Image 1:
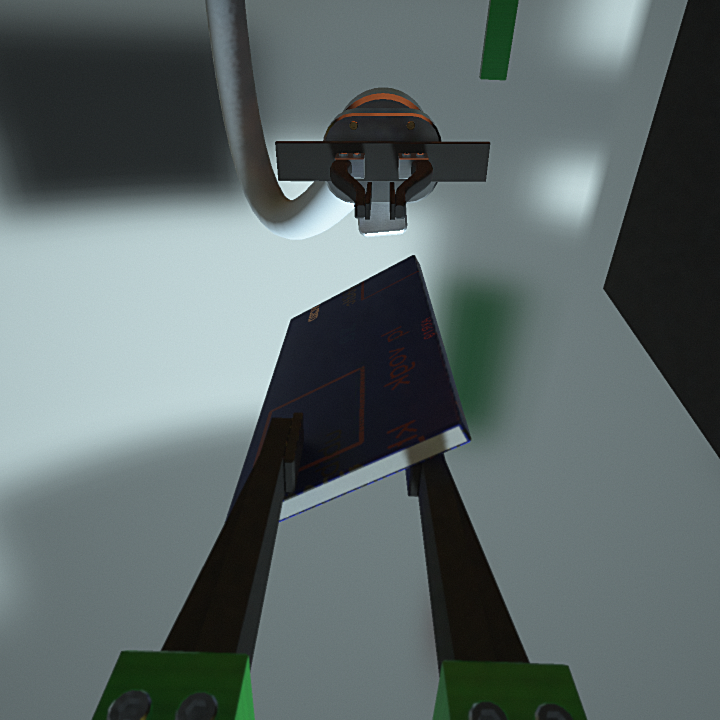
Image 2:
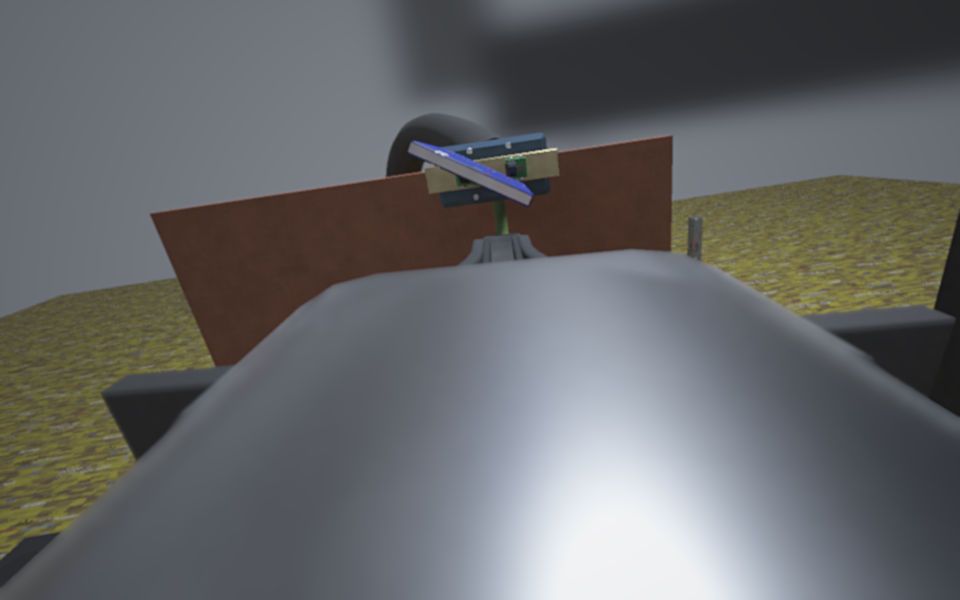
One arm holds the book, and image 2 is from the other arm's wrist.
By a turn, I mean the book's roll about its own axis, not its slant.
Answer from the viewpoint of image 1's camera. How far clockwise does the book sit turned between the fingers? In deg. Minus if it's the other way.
-31
